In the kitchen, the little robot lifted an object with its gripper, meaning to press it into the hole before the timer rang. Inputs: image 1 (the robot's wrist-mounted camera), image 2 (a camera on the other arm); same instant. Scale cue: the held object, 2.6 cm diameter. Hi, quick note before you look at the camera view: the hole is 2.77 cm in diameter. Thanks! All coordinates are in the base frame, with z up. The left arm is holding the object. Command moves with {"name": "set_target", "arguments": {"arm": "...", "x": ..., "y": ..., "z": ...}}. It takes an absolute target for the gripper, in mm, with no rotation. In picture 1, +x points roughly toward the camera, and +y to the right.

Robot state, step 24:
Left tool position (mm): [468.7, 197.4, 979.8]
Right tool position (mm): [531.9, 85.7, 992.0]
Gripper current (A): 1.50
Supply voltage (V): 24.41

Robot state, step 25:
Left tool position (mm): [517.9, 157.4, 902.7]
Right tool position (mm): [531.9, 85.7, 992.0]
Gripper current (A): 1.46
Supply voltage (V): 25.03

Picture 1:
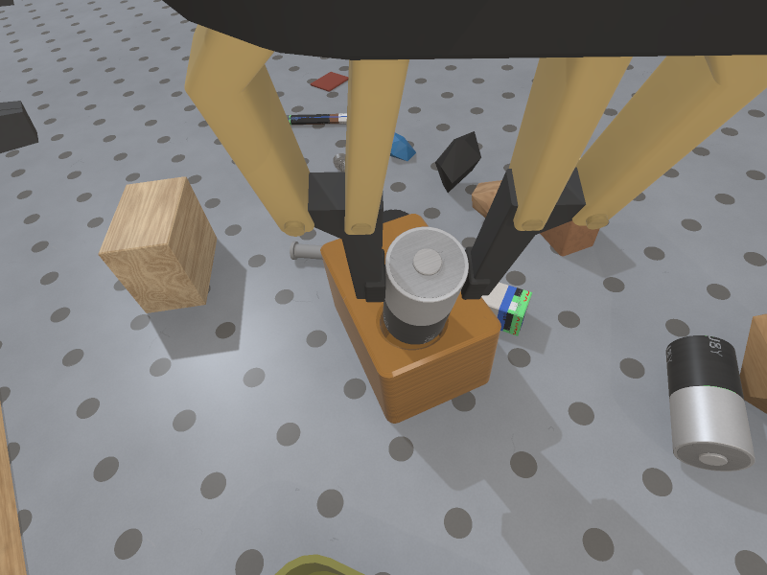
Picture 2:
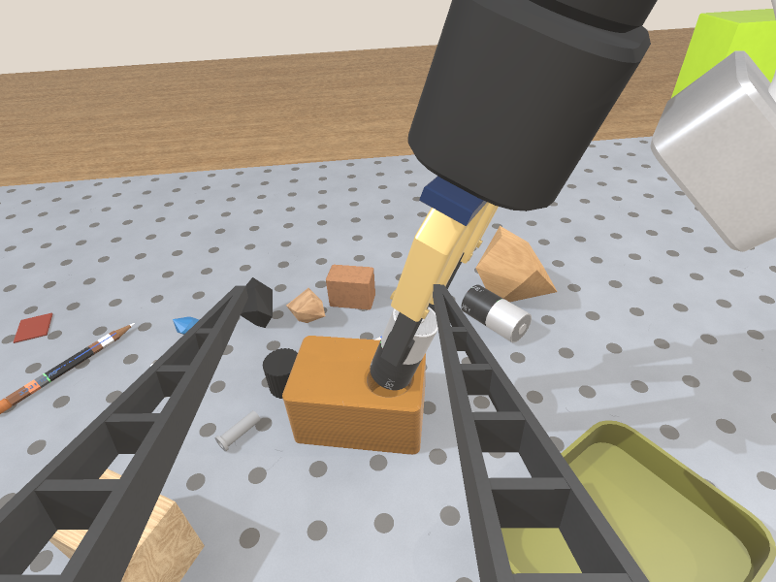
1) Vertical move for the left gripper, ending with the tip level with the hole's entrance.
{"name": "set_target", "arguments": {"arm": "left", "x": 517.9, "y": 157.4, "z": 898.7}}

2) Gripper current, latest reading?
1.46 A

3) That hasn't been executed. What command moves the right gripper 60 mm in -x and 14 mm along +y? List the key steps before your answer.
Now at [531.9, 85.7, 992.0]
Move by [-60.0, 14.0, 0.0]
x: 531.9 - 60.0 = 471.9
y: 85.7 + 14.0 = 99.7
z: 992.0 + 0.0 = 992.0
Answer: {"name": "set_target", "arguments": {"arm": "right", "x": 471.9, "y": 99.7, "z": 992.0}}
